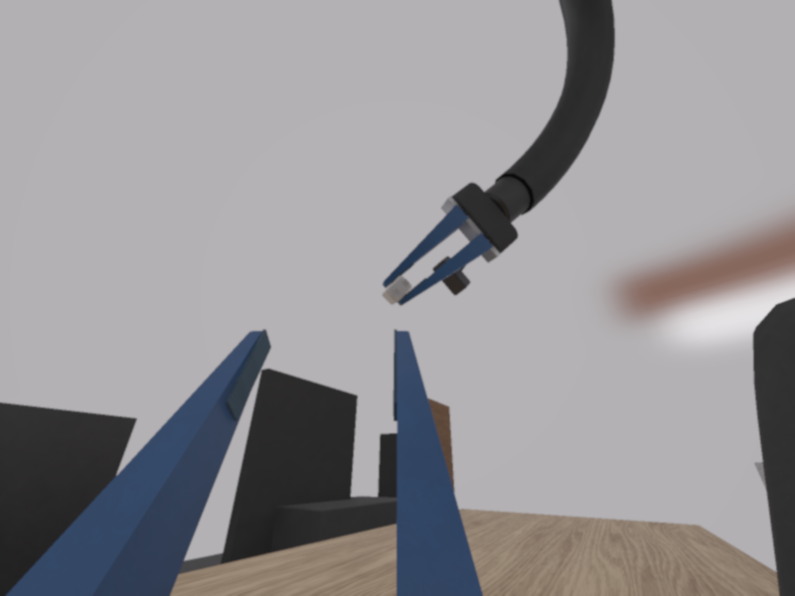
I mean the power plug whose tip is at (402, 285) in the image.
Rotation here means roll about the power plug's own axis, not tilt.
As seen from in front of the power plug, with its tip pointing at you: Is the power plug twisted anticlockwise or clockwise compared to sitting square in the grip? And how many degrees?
5.2° anticlockwise
